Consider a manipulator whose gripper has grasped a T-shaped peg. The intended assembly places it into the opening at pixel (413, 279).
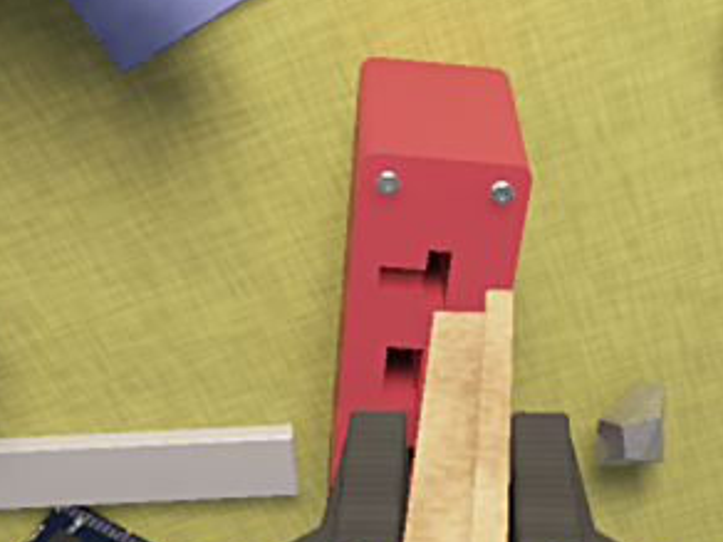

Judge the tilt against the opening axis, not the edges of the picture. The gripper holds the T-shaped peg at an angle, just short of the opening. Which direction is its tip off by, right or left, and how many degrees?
Right, 6 degrees
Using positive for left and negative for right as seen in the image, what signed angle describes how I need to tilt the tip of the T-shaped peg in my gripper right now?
6°
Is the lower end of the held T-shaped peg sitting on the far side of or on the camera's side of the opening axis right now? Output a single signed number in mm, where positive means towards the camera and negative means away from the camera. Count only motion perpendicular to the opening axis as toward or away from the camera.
6.8
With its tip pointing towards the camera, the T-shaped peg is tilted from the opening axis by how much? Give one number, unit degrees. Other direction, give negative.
-5
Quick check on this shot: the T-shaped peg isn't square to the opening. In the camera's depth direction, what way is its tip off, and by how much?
Away from the camera, 5°
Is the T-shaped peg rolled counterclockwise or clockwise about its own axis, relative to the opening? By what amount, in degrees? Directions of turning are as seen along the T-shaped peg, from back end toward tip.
Counterclockwise, 7°
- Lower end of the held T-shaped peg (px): (473, 322)
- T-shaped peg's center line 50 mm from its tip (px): (459, 495)
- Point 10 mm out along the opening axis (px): (415, 307)
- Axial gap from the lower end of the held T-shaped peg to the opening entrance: 27.1 mm
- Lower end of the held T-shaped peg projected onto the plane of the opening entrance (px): (463, 244)
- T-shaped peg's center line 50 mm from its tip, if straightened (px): (498, 517)
